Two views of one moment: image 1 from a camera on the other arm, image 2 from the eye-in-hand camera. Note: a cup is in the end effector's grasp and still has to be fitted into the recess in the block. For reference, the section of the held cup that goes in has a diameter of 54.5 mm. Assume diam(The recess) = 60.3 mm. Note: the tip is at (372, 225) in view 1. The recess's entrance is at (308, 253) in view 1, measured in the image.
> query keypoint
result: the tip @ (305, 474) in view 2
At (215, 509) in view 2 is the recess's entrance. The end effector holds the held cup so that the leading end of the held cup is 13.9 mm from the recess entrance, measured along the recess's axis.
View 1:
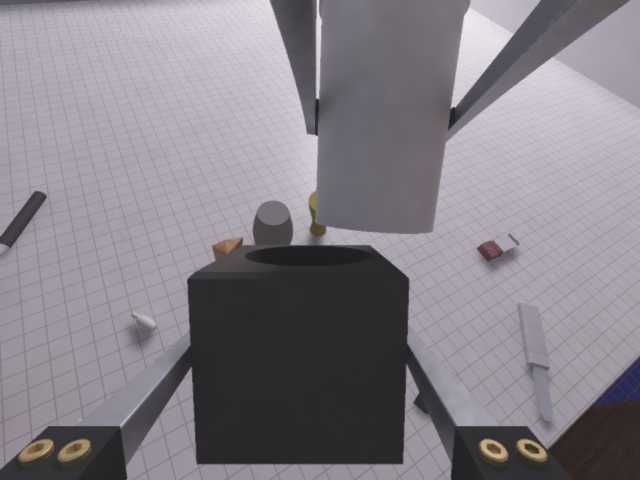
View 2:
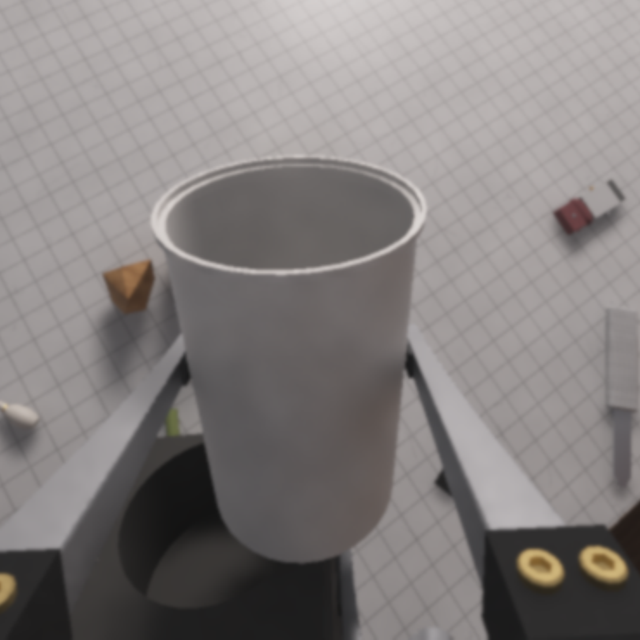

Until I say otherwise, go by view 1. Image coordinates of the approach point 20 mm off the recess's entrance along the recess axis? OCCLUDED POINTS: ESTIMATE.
(308, 212)
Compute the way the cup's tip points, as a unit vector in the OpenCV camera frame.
[-0.06, 0.99, 0.16]
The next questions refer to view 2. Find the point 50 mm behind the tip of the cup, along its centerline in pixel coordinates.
(299, 348)
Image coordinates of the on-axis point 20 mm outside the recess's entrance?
(205, 465)
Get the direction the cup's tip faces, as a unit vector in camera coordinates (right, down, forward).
[0.00, 0.89, 0.46]
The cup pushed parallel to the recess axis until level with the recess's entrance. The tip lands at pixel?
(309, 504)
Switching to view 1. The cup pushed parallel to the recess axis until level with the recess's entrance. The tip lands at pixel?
(371, 254)
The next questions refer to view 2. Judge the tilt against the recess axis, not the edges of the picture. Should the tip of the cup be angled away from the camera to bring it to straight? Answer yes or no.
no
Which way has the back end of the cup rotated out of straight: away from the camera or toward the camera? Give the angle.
Toward the camera, 3°
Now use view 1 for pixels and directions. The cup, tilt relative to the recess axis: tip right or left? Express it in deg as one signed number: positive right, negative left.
-4
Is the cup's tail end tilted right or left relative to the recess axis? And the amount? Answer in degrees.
right, 4°
